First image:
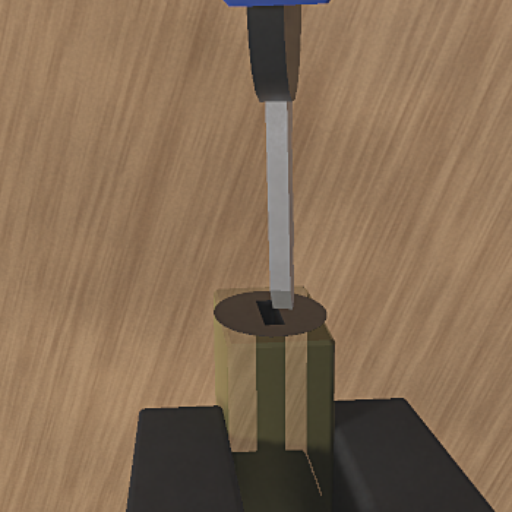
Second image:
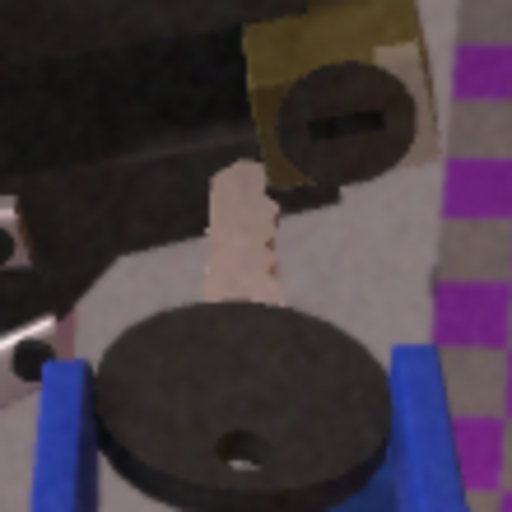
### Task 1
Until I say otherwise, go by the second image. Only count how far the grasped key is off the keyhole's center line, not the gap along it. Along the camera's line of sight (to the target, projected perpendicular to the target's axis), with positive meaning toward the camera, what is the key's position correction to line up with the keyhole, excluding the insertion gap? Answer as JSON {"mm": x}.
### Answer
{"mm": 1}
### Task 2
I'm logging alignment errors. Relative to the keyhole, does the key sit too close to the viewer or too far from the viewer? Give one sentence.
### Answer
It sits too far from the viewer.
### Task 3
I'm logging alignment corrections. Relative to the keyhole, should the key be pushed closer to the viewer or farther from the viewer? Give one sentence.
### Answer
It should be pushed closer to the viewer.
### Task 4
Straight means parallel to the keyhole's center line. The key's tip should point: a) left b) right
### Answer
a
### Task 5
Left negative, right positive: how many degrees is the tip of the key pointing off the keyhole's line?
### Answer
3°
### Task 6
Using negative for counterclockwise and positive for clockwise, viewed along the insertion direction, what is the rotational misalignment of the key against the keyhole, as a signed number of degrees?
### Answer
+15°
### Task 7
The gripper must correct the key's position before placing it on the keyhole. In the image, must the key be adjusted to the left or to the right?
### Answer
To the right
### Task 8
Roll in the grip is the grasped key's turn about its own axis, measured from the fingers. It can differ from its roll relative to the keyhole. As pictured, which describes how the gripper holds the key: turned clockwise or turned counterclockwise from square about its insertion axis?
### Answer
It's held turned clockwise from square.
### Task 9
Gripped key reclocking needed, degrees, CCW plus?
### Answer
+6°
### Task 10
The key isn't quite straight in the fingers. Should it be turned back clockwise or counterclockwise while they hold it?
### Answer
It should be turned back counterclockwise, 6 degrees.
